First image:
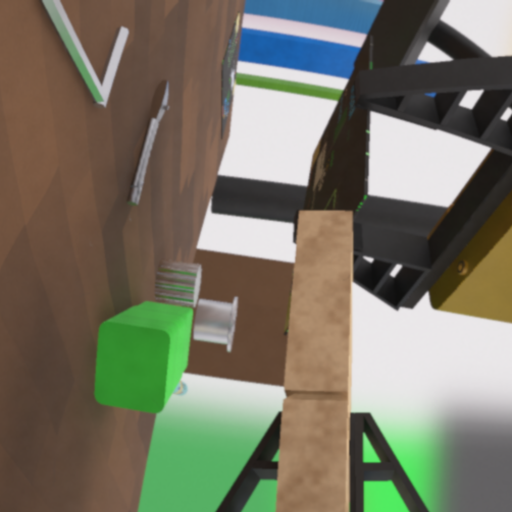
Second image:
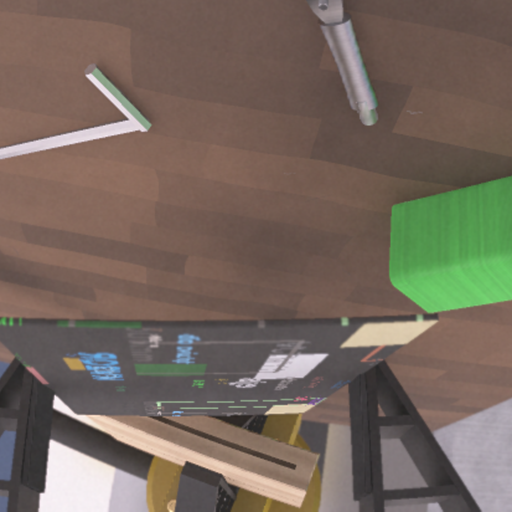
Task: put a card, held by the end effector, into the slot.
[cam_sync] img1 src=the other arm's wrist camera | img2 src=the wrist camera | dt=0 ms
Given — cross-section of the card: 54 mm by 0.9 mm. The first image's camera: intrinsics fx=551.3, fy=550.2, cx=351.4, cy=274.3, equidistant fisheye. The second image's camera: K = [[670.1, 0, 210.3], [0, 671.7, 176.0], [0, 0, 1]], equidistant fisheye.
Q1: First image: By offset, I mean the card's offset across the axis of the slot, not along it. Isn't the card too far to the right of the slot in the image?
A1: No
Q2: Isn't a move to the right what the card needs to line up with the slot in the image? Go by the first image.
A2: Yes
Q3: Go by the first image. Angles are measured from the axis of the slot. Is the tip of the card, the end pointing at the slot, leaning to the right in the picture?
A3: No
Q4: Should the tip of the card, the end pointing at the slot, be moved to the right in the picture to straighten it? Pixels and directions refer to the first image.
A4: Yes
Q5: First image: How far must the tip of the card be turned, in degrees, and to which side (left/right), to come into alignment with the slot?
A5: 2 degrees, right
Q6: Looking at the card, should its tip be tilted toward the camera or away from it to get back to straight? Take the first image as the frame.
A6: away
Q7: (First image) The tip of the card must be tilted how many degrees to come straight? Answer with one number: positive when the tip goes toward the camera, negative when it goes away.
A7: -10°
